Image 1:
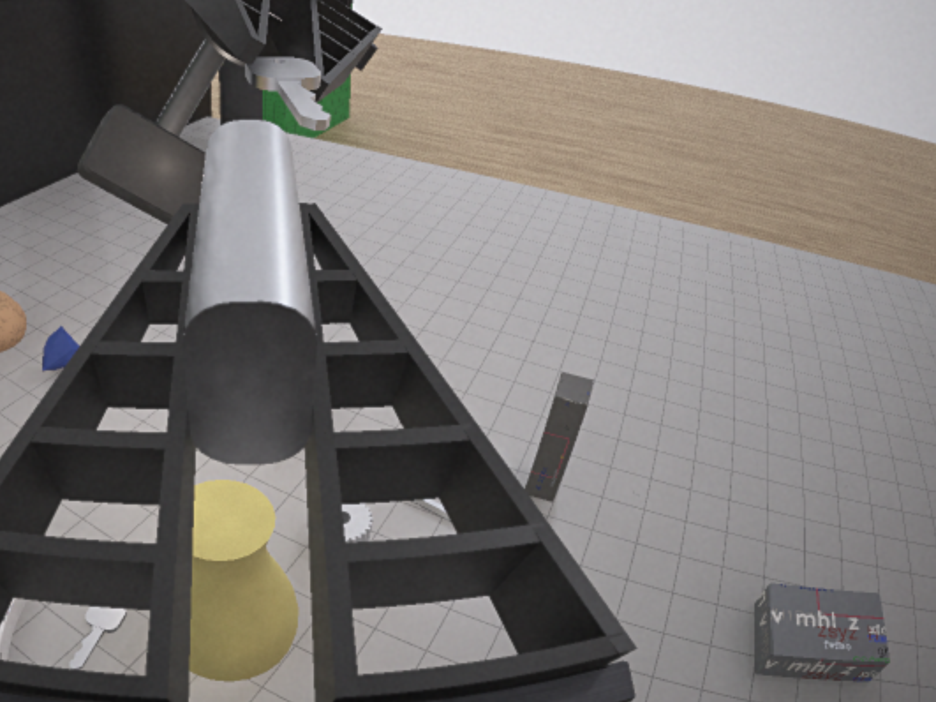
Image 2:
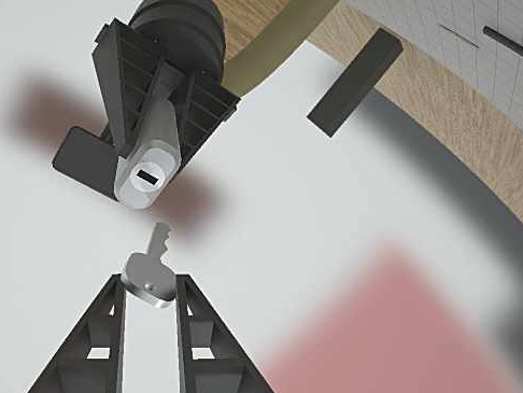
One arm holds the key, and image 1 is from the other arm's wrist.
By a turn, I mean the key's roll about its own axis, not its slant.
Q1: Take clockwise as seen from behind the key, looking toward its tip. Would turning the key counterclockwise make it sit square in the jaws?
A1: Yes
